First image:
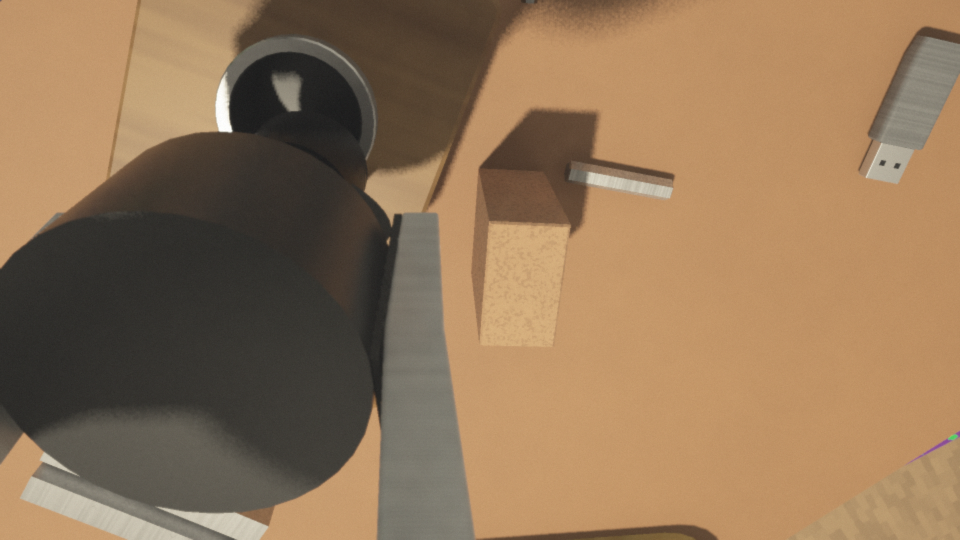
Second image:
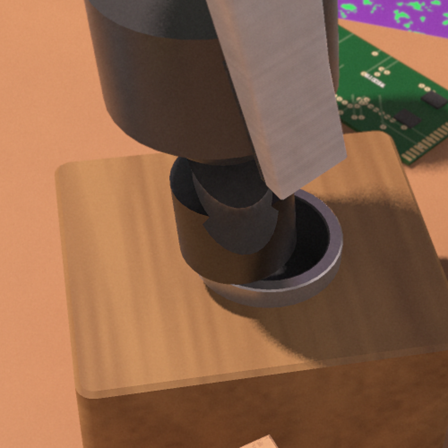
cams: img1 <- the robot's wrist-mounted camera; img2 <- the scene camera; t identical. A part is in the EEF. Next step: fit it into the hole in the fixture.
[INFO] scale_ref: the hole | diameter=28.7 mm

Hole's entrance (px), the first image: [296, 120]
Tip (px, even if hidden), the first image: [309, 167]
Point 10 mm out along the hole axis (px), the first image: [286, 130]
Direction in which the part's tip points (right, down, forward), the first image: [-0.02, -0.49, 0.87]
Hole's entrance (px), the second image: [267, 233]
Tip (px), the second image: [238, 242]
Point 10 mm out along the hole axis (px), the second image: [268, 203]
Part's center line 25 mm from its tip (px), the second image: [230, 162]
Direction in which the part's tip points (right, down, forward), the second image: [0.03, 0.70, 0.71]
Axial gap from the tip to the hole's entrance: 4.5 mm
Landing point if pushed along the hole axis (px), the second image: [238, 256]
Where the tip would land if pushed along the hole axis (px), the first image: [312, 161]
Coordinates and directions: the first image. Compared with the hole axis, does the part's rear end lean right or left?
Left
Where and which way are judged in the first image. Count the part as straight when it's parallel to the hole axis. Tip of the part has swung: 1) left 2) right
2
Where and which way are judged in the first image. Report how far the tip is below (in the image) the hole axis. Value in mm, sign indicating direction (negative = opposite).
9.6
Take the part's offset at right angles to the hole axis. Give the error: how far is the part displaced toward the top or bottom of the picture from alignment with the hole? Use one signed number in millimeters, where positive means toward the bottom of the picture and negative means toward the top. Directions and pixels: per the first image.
+9.6 mm
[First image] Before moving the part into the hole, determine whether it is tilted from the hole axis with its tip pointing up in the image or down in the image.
Up
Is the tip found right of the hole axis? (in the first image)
Yes
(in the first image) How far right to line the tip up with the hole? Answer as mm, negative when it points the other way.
-2.6
